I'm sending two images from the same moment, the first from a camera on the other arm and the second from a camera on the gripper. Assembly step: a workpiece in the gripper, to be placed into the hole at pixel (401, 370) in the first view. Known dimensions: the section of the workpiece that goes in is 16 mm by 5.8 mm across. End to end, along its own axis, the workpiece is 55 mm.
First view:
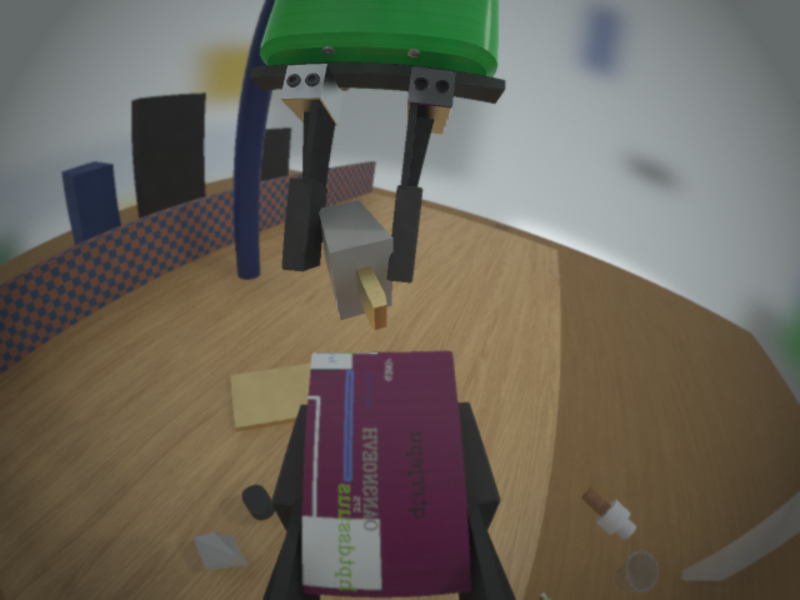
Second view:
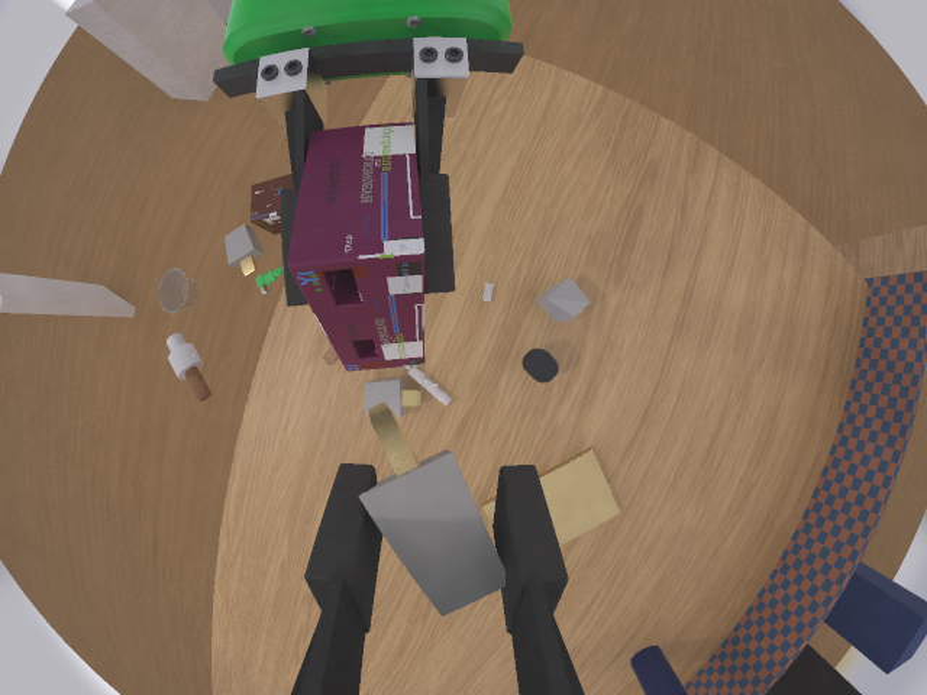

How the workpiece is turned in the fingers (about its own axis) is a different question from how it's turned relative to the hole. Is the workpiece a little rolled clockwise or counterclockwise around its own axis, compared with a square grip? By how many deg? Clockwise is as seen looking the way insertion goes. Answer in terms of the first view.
Clockwise, 2.8°

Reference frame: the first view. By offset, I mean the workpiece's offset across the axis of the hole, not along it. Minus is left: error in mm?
-6.1 mm

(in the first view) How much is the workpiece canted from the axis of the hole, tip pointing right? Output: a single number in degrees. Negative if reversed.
20.3

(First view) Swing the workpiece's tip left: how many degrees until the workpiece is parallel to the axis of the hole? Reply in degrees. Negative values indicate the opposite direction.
20.3

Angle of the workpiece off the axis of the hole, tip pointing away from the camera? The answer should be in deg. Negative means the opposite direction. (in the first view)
-7.4

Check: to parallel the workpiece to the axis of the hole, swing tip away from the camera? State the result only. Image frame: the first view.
Yes

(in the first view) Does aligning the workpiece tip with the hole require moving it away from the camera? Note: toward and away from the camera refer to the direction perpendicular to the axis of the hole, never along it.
No

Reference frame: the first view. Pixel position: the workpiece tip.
(380, 317)

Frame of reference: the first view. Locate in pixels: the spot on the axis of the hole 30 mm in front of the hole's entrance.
(398, 280)

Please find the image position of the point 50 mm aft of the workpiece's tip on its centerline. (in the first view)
(343, 237)

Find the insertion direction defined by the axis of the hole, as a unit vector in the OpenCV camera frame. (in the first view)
[0.03, 0.83, -0.55]

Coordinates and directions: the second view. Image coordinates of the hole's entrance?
(343, 290)

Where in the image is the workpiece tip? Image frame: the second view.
(379, 407)

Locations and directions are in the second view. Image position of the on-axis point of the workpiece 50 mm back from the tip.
(461, 565)

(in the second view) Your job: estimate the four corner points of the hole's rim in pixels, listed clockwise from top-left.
(322, 272), (351, 269), (361, 304), (336, 307)

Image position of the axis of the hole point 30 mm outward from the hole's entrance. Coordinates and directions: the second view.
(344, 403)

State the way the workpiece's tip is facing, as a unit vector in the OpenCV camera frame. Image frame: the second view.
[-0.45, -0.87, 0.18]

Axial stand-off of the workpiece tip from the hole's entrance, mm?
27.2 mm

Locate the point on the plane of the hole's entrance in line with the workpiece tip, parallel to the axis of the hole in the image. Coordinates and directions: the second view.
(374, 319)

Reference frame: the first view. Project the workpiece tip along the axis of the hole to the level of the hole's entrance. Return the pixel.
(381, 391)

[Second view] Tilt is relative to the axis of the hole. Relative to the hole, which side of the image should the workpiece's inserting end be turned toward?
Right
